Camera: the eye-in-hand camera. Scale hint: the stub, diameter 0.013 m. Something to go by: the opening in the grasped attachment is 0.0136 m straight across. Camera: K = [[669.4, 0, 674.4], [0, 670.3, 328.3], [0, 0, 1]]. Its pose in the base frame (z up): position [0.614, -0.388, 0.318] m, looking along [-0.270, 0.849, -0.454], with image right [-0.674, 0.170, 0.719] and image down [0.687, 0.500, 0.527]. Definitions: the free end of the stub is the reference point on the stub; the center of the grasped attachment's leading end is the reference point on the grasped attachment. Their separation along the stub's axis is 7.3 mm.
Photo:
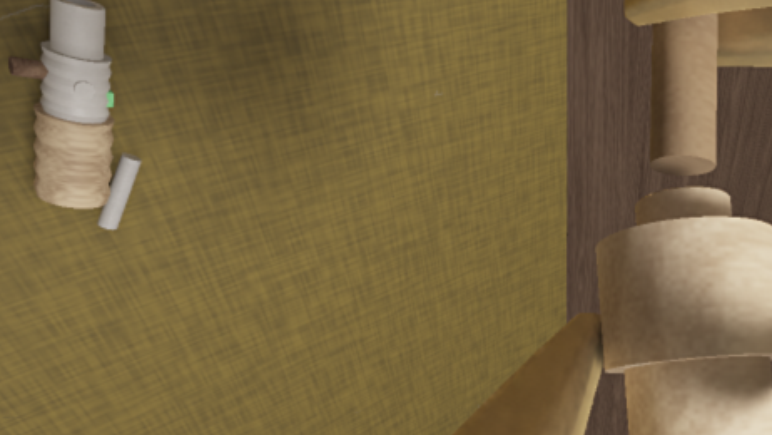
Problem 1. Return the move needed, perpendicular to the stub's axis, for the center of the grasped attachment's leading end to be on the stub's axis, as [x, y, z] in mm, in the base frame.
[0.0, 0.1, -0.1]
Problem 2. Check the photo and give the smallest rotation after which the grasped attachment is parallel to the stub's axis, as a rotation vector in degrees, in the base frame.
[-3, 6, 0]
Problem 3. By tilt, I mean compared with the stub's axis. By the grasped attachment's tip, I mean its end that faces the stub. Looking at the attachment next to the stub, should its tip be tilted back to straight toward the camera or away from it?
Its tip should be tilted back toward the camera.
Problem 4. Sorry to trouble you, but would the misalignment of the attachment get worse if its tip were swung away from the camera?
Yes
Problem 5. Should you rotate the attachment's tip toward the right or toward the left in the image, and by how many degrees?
Toward the right, 6°
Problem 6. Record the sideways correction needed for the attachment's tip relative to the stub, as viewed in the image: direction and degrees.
Right, 6°
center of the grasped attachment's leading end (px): [682, 202]
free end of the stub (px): [682, 166]
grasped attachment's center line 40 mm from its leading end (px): [700, 407]
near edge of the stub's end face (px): [682, 155]
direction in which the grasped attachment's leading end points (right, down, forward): [-0.08, -0.99, 0.12]
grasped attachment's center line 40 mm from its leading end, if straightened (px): [679, 407]
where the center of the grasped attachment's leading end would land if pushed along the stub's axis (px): [683, 165]
